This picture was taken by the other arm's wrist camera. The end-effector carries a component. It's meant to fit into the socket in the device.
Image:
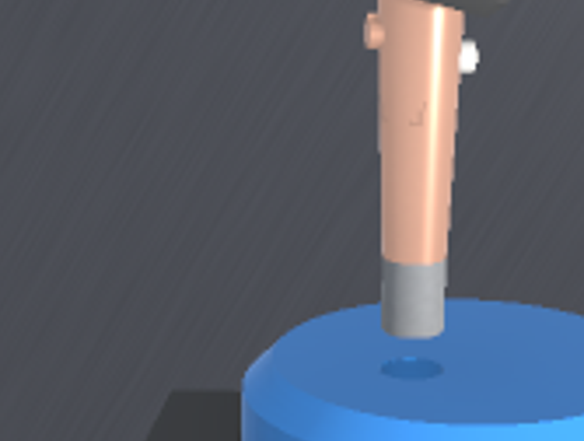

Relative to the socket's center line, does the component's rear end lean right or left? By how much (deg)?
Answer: 0°

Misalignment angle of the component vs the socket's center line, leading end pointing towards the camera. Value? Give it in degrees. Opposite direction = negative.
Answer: 0

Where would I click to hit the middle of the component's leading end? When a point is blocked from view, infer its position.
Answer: [412, 329]

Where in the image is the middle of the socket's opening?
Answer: [411, 368]

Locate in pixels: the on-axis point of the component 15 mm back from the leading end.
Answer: [417, 152]

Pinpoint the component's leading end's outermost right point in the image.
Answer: [443, 329]

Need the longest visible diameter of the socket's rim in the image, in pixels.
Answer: 66

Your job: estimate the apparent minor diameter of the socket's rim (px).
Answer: 22

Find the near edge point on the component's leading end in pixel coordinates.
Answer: [412, 339]

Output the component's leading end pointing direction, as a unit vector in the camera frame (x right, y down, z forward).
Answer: [-0.03, 0.99, 0.16]

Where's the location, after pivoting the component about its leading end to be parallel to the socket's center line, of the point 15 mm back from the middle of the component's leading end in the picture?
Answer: [417, 152]

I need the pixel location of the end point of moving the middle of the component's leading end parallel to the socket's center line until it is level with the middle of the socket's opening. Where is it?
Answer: [411, 368]

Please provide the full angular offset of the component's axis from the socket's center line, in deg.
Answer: 0
